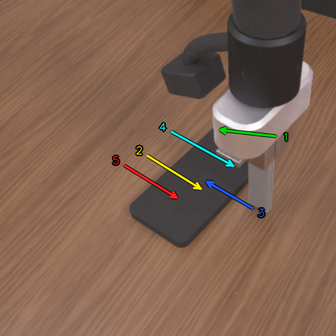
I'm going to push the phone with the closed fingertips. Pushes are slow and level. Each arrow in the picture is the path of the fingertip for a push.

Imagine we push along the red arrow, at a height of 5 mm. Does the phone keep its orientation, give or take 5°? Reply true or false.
false
